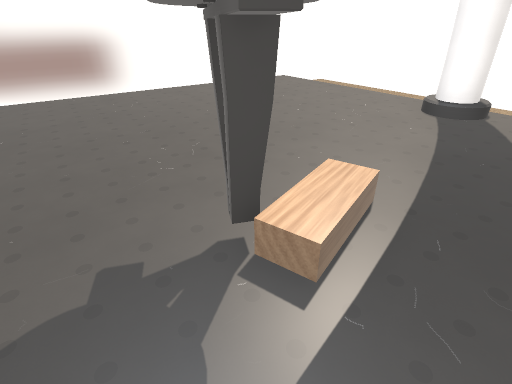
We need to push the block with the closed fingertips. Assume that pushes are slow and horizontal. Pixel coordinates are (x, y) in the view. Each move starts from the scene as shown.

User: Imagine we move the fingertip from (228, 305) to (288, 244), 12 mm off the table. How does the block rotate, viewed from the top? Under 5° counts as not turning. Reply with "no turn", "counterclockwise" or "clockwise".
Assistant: no turn

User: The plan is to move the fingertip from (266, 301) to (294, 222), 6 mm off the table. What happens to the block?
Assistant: It slides, and turns clockwise by about 15° (seen from above).

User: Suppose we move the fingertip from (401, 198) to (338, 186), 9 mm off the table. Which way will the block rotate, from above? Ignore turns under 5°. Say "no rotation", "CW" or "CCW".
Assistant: CCW

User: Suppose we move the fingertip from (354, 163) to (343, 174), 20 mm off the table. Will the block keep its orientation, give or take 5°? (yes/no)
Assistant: yes

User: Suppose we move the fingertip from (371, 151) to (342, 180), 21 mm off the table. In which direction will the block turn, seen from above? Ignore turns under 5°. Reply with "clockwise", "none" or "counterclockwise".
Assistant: none

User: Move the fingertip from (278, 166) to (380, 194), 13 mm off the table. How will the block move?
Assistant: It slides, and turns clockwise by about 45° (seen from above).

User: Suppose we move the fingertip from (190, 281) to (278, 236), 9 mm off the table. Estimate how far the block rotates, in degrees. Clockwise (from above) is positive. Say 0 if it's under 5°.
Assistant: 0

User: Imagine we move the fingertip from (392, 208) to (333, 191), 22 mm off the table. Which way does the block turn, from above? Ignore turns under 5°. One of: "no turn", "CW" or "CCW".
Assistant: CCW

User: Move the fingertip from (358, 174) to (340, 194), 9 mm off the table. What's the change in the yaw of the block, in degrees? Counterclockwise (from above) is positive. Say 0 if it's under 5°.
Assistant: 0

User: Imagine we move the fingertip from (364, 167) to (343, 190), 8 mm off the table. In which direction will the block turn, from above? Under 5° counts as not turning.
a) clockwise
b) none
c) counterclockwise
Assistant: b
